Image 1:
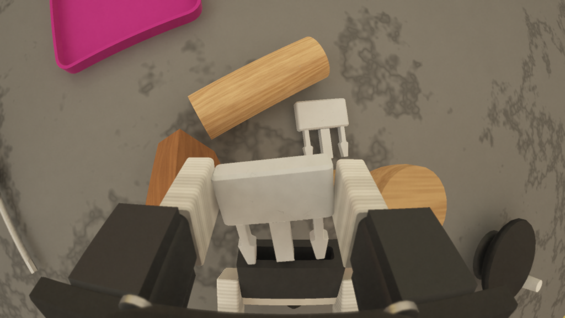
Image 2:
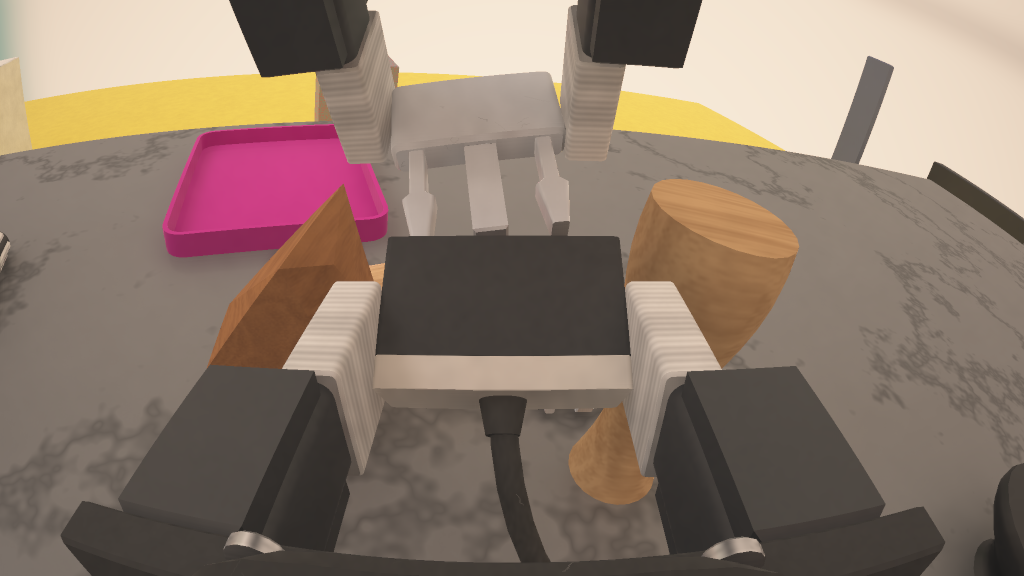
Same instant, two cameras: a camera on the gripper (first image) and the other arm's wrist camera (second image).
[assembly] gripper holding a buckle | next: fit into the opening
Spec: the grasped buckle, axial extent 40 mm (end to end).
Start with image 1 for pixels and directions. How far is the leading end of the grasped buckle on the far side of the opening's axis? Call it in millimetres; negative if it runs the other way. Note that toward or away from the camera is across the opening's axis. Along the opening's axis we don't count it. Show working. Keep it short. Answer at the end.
Image 1: leading end at (285, 256), opening at (291, 253)
Image 2: leading end at (491, 237), opening at (503, 256)
Let g be the gap along the axis, d the offset away from image 1's camera, and s the offset to the right in image 1
s ≈ -2.1 mm
In image 1 it looks -1.2 mm out along the axis: 0.66 g + 0.75 d + 0.01 s = -1.2
In image 2 it looks 3.4 mm out along the axis: 0.88 g - 0.47 d + 0.03 s = 3.4
Solving: g = 2.1 mm, d = -3.4 mm
Answer: -3.4
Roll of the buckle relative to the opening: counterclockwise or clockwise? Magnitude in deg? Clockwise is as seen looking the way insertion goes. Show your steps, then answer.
Across its leading end, its midline runs from (247, 258) to (324, 252)
Matched to the opening, that would run from (247, 258) to (324, 252)
So it's rolled about 0°
Answer: 0 deg
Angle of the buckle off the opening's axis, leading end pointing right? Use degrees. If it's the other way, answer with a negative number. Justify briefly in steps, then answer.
Leading end at (285, 256)
30 mm back along its center line: (274, 192)
If it were straight, that would be at (287, 192)
The difference has a component of 12.7 px left
At about 3.21 px/mm, that's 12.7 / 3.21 = 4.0 mm
Its tail end leans asin(4.0 / 30) = 8° that way, so its leading end points right
Answer: +8
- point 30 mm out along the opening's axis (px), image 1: (294, 192)
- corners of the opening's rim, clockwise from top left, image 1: (249, 246), (332, 246), (334, 259), (247, 259)
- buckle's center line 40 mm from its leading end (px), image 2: (472, 89)
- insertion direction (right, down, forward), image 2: [0.00, 0.91, -0.42]
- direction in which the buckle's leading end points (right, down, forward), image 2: [0.13, 0.90, -0.42]
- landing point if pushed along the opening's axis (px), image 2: (491, 247)
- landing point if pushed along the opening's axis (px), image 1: (285, 259)
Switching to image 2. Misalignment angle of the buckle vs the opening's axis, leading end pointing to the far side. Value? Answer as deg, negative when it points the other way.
-1
